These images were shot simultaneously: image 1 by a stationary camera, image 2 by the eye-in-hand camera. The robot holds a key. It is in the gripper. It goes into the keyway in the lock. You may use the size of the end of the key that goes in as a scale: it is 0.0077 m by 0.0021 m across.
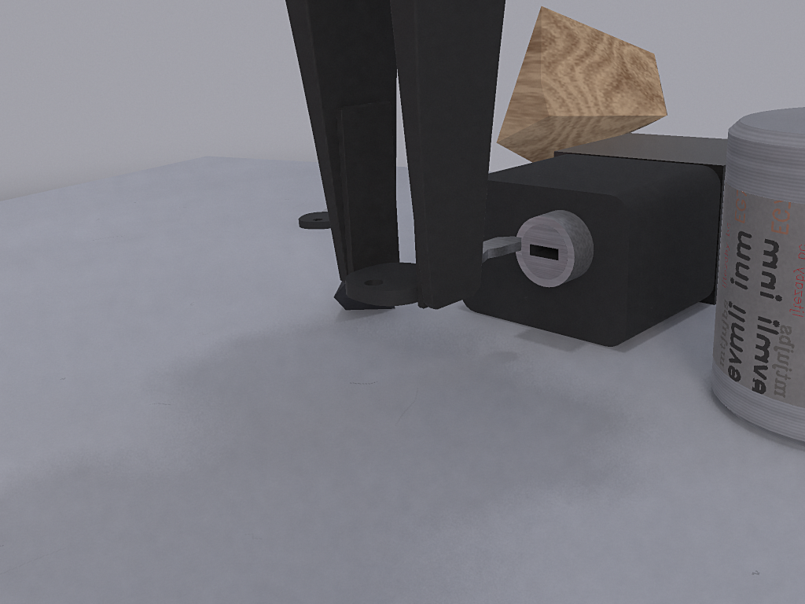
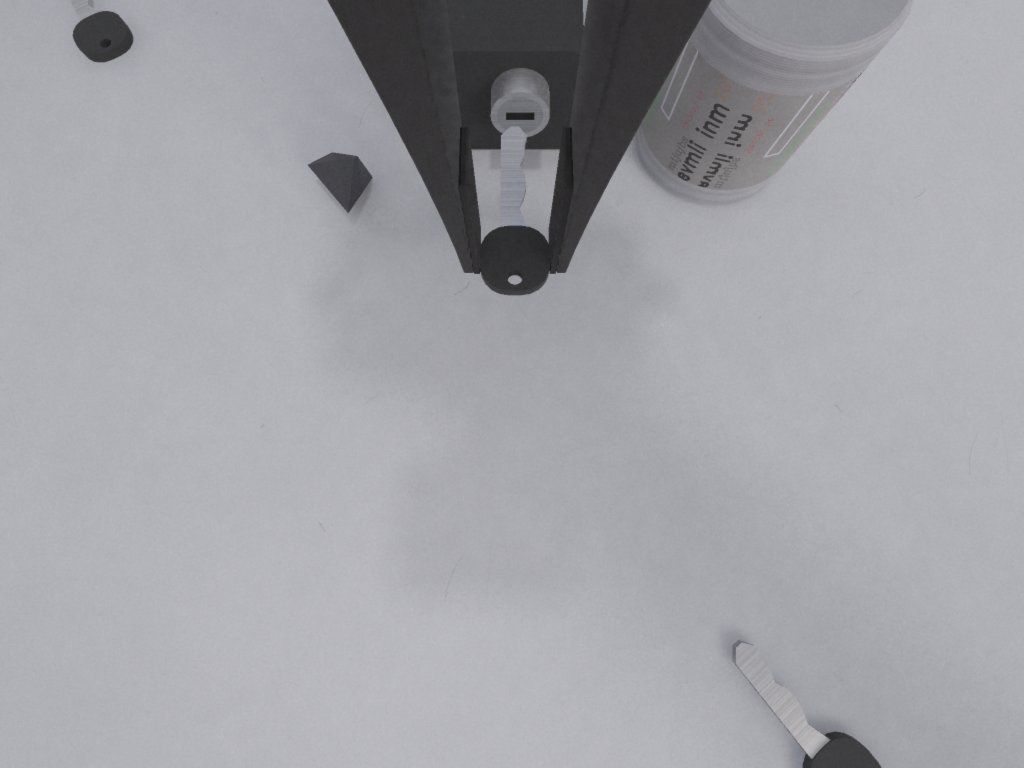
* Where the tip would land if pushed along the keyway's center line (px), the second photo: (514, 104)
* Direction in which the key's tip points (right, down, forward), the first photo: [0.71, -0.26, 0.66]
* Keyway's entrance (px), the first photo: (544, 252)
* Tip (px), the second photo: (514, 129)
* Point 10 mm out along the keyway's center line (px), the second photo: (520, 145)
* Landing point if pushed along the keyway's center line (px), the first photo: (538, 234)
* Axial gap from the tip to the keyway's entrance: 8 mm
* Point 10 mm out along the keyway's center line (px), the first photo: (518, 261)
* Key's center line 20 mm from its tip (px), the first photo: (460, 260)
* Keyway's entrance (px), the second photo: (520, 116)
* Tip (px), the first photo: (517, 241)
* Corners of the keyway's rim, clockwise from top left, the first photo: (529, 243), (558, 249), (558, 260), (529, 255)
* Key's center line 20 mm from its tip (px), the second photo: (514, 192)
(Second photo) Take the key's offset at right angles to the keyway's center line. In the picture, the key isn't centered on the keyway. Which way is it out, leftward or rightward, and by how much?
Leftward, 2 mm
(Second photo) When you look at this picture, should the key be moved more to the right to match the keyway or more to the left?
right
